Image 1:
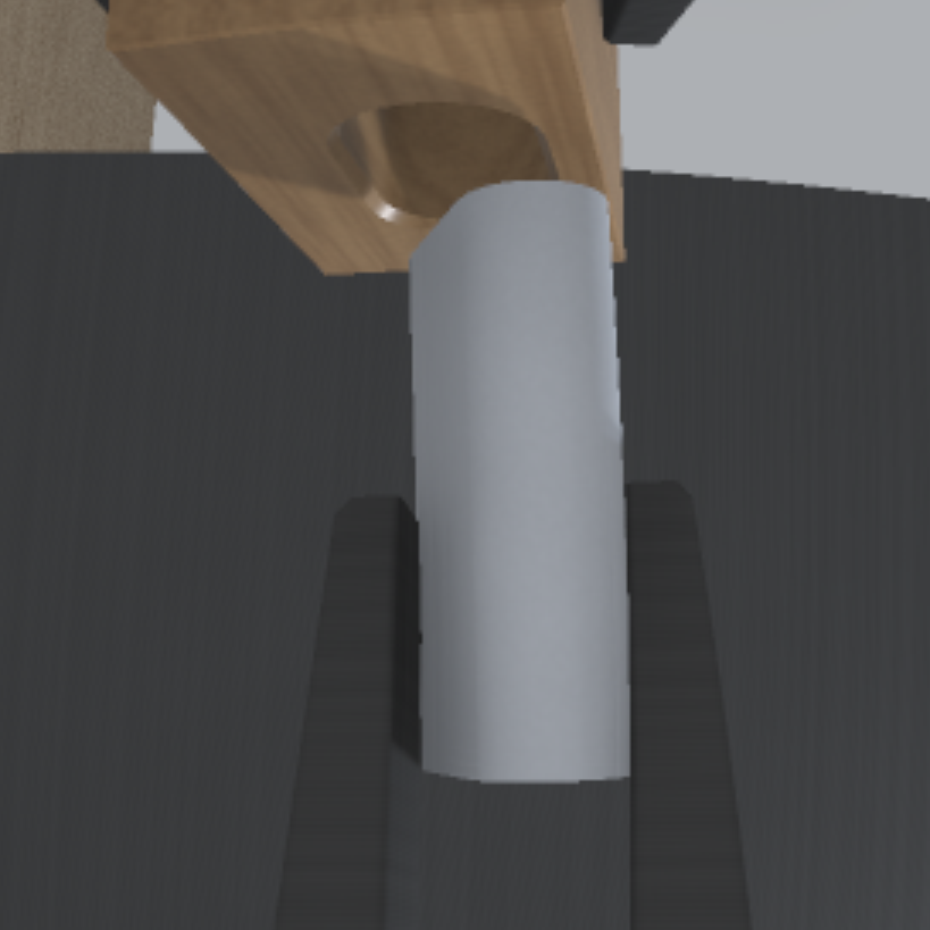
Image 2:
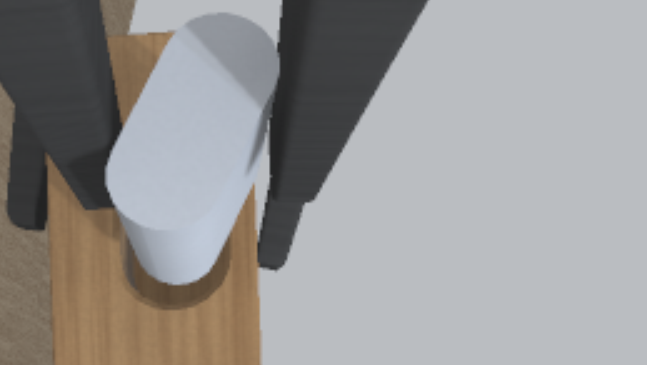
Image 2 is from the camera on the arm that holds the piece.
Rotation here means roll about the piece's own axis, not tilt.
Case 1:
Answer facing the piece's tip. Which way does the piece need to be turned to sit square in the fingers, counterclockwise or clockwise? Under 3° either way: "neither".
Clockwise
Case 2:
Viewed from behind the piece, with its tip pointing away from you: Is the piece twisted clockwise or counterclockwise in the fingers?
Clockwise
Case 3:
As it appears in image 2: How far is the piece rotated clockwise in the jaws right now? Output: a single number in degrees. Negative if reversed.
27.0
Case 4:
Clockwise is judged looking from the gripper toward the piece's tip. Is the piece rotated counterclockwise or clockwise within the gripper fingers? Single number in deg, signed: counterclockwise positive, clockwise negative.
-27.0
